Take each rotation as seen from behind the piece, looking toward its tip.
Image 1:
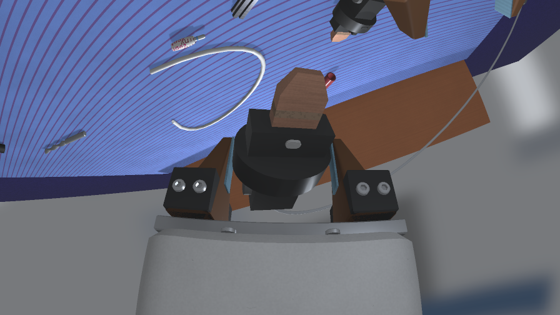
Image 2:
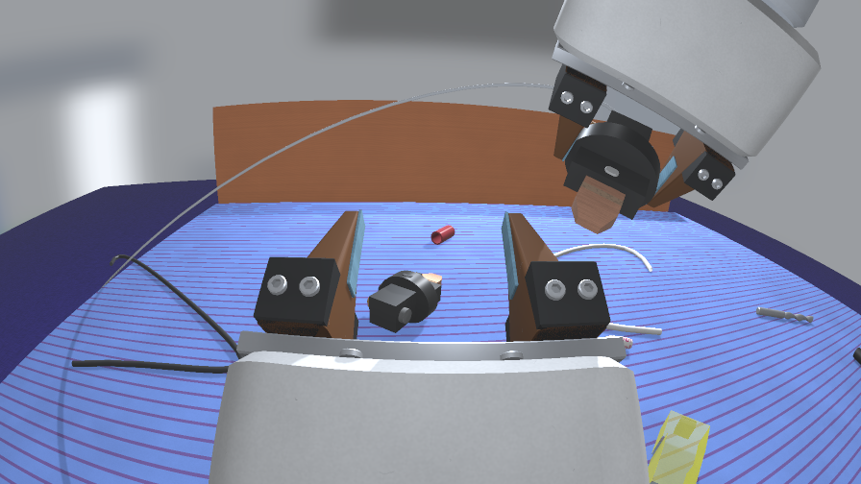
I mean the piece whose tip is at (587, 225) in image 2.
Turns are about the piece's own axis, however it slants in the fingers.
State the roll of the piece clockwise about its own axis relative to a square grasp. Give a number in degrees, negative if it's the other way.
11

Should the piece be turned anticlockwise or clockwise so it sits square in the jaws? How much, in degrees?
anticlockwise, 11 deg

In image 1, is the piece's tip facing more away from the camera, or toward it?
toward
